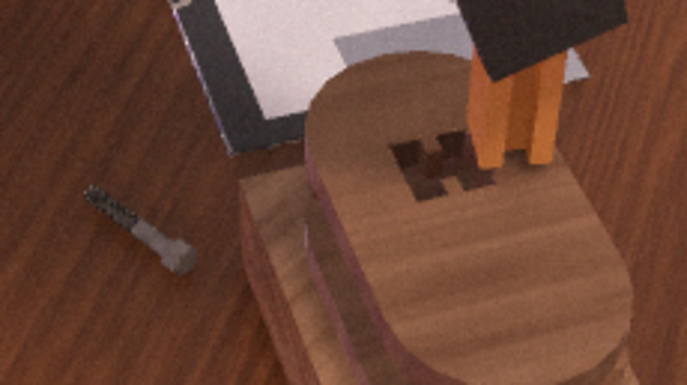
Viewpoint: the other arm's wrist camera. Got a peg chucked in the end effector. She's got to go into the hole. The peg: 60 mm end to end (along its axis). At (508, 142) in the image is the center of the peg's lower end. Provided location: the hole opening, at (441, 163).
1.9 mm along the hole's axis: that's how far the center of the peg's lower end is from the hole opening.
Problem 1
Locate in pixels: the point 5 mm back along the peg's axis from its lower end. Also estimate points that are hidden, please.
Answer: (511, 113)
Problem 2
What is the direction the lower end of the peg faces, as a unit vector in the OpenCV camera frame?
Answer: [-0.01, 0.69, 0.73]
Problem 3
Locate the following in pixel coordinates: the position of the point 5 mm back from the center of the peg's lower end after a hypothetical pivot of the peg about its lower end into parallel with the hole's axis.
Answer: (511, 113)
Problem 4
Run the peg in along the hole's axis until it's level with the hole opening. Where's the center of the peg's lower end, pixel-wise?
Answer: (507, 152)
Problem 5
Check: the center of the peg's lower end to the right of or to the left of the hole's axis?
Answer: right
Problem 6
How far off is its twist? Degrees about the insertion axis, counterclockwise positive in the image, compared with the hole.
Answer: -11
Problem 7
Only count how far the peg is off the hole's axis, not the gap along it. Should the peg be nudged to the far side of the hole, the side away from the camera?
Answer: No
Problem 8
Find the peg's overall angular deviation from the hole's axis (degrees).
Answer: 0 deg
